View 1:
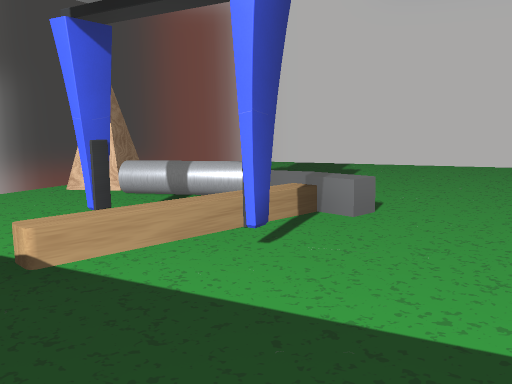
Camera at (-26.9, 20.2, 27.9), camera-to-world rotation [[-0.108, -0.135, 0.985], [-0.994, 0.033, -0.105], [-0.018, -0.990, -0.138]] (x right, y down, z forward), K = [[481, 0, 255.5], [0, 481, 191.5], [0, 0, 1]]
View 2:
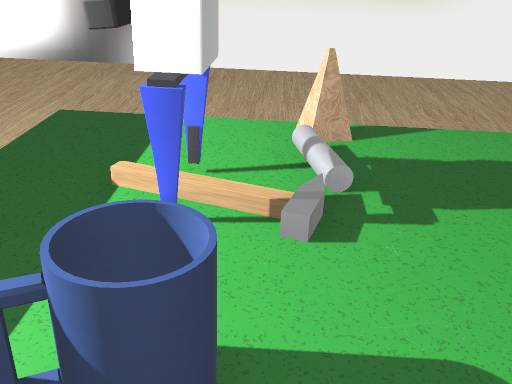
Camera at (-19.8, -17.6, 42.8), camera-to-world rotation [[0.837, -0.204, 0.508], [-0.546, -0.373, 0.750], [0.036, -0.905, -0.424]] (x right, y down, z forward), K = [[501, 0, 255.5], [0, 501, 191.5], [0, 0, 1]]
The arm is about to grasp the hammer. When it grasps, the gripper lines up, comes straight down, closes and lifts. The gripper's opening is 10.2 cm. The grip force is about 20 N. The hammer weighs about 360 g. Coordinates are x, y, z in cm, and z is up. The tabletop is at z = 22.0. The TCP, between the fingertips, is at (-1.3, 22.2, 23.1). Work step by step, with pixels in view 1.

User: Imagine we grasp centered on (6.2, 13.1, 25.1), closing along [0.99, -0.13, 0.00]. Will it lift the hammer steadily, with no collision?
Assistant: Open fingertips: (313, 170) and (301, 158)
Their height above the table: 3.1 cm
Way in: clear.
Between the pads: nothing. They close 0.7 cm short of it.
Answer: No
